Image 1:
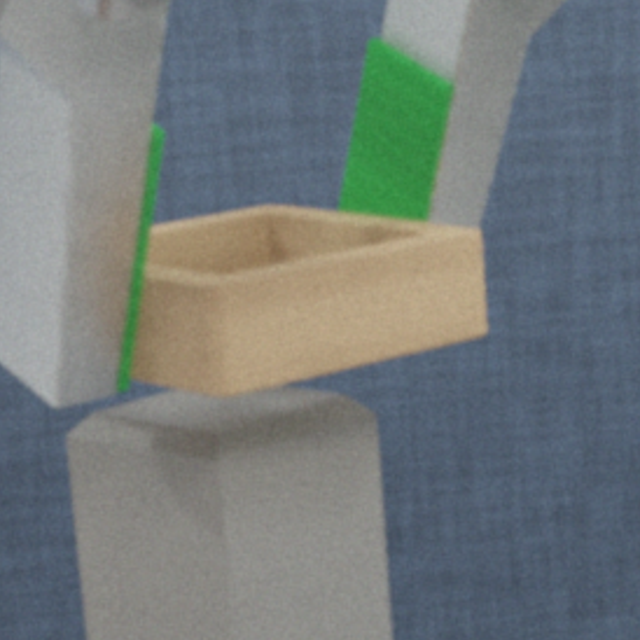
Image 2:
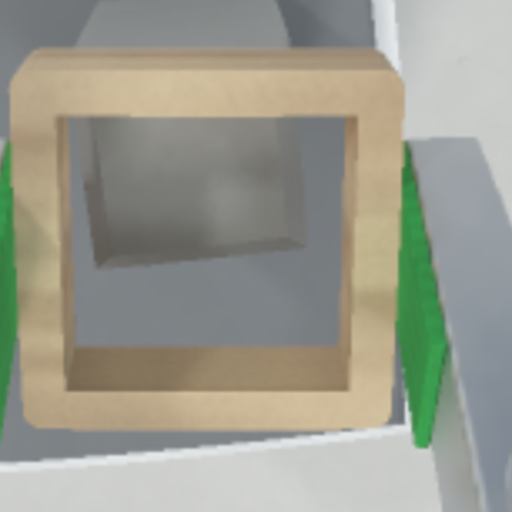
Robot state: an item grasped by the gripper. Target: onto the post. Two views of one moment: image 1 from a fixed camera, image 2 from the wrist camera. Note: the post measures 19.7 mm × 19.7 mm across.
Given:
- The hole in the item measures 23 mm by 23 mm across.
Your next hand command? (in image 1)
Turn the item 6° counterclockwise, as seen from its rear end. Move the item 3 mm left and 2 mm farther from the camera. Then slide it straight on.
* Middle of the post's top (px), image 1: (219, 403)
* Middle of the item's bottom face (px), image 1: (254, 345)
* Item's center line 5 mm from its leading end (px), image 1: (249, 289)
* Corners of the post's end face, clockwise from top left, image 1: (94, 412), (222, 377), (344, 394), (217, 432)
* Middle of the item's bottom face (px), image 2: (207, 222)
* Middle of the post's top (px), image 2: (189, 162)
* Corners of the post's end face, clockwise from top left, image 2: (88, 84), (270, 64), (288, 237), (112, 255)
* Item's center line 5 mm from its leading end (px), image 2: (207, 241)
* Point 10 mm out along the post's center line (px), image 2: (188, 195)
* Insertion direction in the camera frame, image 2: [0.00, -0.18, 0.98]
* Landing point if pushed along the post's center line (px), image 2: (207, 203)
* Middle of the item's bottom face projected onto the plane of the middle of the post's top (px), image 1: (259, 405)
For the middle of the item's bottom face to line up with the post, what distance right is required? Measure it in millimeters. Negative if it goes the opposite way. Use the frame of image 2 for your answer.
-2
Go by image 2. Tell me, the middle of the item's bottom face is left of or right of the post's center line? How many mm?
2 mm right
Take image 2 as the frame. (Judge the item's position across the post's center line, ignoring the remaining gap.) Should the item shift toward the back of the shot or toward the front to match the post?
Toward the front
